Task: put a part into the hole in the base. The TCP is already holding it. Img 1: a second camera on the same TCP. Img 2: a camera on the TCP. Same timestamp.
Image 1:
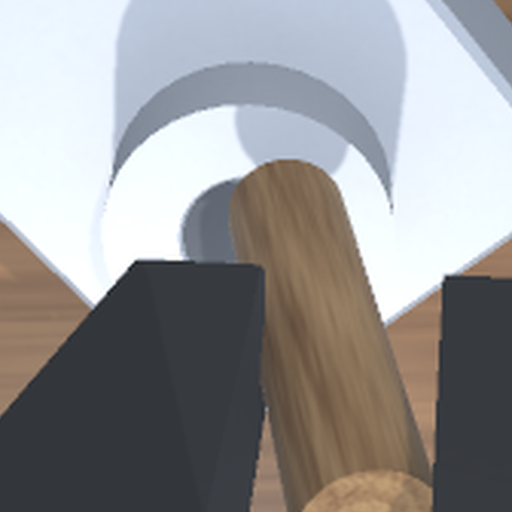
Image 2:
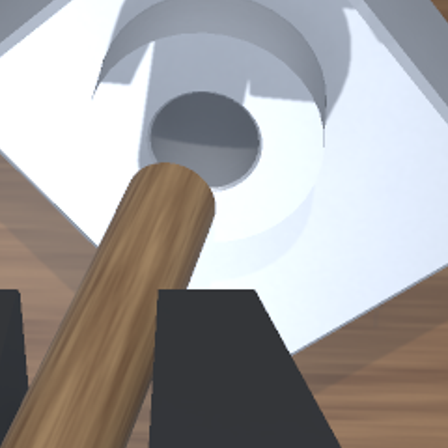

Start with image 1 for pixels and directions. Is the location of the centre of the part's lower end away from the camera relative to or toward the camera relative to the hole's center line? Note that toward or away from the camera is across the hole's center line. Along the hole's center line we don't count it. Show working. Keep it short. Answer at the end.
Image 1: tip at (286,212), hole at (249,240)
Image 2: tip at (170,202), hole at (204,143)
Let g be the gap along the axis, d the offset away from image 1's camera, and s the offset to the right in image 1
s ≈ 2.6 mm
In image 1 it looks -2.2 mm out along the axis: 0.46 g + 0.89 d - 0.02 s = -2.2
In image 2 it looks 5.8 mm out along the axis: 0.51 g - 0.85 d + 0.09 s = 5.8
Solving: g = 3.7 mm, d = -4.3 mm
So: toward
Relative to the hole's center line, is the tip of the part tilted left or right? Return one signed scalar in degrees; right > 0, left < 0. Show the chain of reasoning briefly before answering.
Tip at (286,212)
30 mm back along its center line: (347,443)
If it were straight, that would be at (280,445)
The difference has a component of 66.5 px right
At about 17.35 px/mm, that's 66.5 / 17.35 = 3.8 mm
Its back end leans asin(3.8 / 30) = 7° that way, so its tip points left
So: -7
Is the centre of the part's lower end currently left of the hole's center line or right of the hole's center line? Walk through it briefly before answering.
Tip at (286,212), hole at (249,240)
Gap along the axis ≈ 3.6 mm
Pushed straight in, it lands at (286,190)
Its miss has a component of 34.6 px right
Scale that way ≈ 13.57 px/mm
Offset = 34.6 / 13.57 = 2.5 mm
So: right
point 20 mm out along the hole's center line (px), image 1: (241,382)
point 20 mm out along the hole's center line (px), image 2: (182,271)
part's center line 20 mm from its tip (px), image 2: (113,335)
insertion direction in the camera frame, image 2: [0.09, -0.63, 0.78]
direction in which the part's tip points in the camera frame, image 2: [0.21, -0.61, 0.76]
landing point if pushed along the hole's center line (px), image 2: (175,181)
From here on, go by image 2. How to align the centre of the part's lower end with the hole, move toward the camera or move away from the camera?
toward
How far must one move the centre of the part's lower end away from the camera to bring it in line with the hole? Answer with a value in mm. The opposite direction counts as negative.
-4.6
